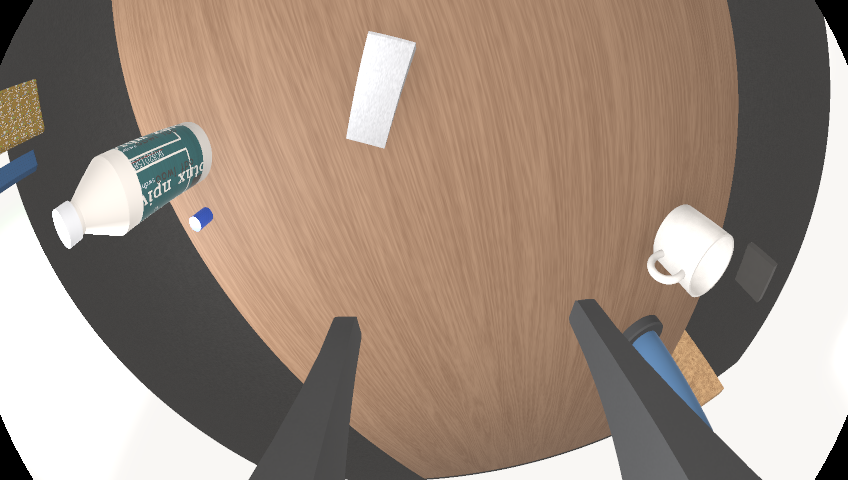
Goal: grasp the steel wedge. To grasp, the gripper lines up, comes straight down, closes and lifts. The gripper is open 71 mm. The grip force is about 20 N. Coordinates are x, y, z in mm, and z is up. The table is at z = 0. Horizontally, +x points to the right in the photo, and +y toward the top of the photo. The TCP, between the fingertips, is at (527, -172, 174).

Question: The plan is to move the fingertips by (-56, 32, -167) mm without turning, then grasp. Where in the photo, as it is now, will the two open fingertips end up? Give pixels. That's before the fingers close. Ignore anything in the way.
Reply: (327, 136) and (413, 128)

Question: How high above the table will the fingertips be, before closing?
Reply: 7 mm

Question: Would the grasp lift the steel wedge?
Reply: No

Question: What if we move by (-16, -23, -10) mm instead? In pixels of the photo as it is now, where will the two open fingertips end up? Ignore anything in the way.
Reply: (333, 343) and (509, 336)

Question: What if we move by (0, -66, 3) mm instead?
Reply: (380, 418) and (526, 407)

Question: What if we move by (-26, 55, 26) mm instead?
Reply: (168, 202) and (593, 169)

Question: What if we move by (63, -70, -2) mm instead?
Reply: (506, 407) and (619, 382)

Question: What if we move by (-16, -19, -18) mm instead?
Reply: (336, 321) and (507, 314)

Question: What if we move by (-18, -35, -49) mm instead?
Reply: (350, 300) and (484, 294)

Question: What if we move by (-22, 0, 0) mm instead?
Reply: (295, 321) and (511, 314)

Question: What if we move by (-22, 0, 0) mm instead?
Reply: (295, 321) and (511, 314)
